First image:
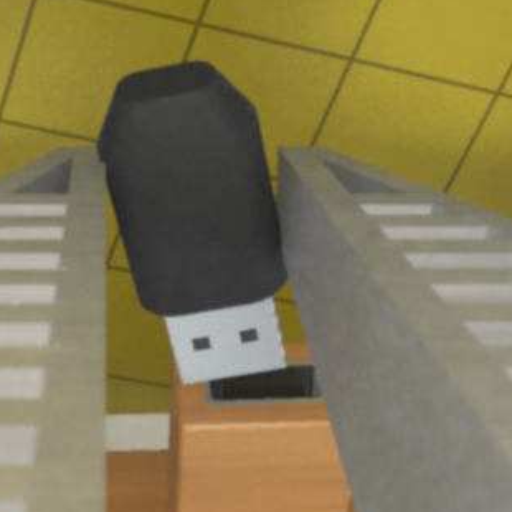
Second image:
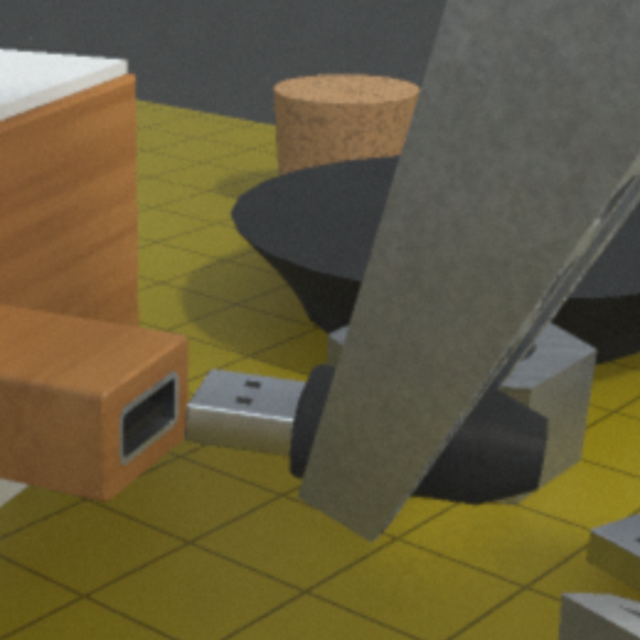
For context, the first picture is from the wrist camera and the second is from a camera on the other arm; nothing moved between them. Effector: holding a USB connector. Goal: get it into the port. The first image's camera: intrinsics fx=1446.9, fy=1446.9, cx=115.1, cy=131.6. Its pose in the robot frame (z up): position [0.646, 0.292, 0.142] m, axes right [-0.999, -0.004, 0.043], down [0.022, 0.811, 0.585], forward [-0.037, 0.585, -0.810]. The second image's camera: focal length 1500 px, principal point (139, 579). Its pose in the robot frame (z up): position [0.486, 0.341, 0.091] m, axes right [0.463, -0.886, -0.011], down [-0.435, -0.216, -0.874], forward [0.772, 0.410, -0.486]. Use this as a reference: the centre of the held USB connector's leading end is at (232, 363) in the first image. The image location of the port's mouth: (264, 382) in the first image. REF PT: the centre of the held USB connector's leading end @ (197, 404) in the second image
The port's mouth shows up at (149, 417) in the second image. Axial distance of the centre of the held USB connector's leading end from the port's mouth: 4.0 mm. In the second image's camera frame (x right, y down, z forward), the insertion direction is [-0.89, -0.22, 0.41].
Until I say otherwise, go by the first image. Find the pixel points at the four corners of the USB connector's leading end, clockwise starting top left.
(180, 359), (283, 341), (287, 368), (181, 386)
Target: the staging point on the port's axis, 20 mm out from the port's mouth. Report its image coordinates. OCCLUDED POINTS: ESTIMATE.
(276, 250)
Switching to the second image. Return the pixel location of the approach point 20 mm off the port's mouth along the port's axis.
(316, 449)
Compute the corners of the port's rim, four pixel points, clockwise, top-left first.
(122, 415), (174, 376), (174, 418), (123, 459)
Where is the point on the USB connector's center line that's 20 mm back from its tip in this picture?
(374, 429)
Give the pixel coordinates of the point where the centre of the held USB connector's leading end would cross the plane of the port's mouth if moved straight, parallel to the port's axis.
(165, 398)
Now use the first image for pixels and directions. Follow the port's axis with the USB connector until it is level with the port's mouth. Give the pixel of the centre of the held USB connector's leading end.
(231, 389)
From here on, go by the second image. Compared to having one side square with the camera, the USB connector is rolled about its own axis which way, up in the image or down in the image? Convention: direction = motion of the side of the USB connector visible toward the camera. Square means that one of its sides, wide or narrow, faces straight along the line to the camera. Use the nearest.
down
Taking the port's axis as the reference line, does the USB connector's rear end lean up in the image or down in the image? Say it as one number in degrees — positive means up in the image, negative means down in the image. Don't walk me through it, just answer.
2.4
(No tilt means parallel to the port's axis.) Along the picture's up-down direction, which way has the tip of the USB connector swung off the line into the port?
Downward
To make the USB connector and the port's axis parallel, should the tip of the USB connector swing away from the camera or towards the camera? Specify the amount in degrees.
13.0° away
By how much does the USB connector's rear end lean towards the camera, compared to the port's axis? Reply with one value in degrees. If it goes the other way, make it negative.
-13.0
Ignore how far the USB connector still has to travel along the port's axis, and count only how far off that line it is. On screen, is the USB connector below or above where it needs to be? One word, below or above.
above
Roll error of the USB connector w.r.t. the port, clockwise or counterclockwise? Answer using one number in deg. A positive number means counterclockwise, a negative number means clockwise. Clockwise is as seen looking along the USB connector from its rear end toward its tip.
-2.1
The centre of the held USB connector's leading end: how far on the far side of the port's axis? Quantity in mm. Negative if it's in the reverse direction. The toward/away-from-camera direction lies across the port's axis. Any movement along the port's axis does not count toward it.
3.2
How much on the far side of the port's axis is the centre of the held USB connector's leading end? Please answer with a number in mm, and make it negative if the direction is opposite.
3.2
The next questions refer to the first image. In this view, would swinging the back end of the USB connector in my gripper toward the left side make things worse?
Yes
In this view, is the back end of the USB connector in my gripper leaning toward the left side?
Yes
